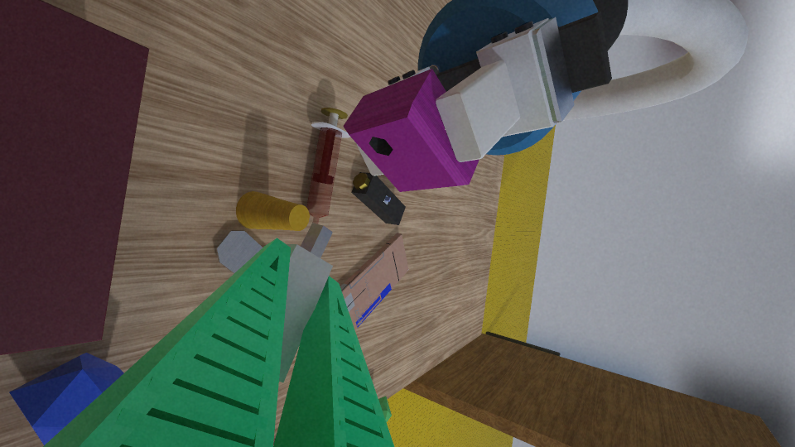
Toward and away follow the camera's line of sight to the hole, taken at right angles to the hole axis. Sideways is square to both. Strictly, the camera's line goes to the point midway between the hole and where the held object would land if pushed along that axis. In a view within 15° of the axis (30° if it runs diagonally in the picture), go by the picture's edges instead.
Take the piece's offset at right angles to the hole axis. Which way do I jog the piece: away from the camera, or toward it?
toward
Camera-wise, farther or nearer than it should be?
Farther
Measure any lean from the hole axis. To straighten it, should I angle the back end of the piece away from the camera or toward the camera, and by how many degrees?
Toward the camera, 3 degrees
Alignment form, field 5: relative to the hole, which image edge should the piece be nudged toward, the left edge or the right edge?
Right edge
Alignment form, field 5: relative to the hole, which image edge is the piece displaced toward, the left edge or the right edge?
Left edge
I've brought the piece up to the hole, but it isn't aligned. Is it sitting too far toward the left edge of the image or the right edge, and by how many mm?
The left edge, 2.4 mm
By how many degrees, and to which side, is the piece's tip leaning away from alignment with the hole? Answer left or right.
5 degrees, left
